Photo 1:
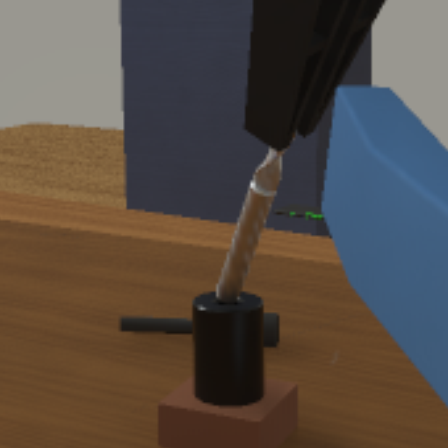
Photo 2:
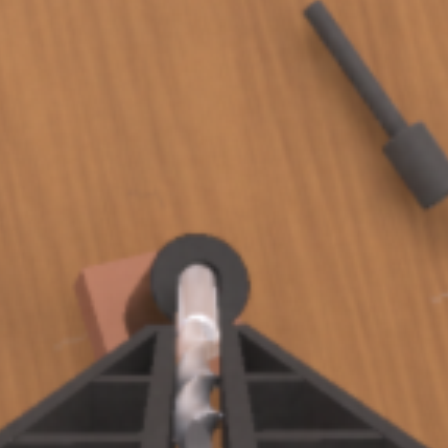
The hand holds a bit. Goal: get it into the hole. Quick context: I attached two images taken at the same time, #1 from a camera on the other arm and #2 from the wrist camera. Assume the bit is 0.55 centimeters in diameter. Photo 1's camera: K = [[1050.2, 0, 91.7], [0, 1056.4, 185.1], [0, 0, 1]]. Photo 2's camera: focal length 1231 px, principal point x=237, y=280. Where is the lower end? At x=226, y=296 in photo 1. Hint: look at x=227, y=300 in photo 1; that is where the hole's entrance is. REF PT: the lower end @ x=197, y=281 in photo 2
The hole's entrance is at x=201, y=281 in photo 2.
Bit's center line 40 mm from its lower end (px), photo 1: x=271, y=162
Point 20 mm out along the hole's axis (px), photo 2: x=234, y=240
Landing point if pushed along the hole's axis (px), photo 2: x=195, y=284
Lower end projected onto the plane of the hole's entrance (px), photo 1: x=226, y=301

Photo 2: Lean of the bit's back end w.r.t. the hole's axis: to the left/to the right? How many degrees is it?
Left, 11 degrees

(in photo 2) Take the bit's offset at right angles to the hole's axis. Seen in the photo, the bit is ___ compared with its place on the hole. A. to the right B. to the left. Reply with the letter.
B

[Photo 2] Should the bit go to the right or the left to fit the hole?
It should go to the right.

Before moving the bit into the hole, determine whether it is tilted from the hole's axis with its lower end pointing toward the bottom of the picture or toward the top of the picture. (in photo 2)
Up

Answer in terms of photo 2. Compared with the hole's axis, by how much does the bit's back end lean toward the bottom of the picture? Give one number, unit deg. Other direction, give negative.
29

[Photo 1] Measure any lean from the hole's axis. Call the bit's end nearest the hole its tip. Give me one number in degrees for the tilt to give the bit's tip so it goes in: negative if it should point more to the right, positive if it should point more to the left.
-14°

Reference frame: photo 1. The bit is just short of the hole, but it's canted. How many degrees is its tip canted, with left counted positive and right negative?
+14°
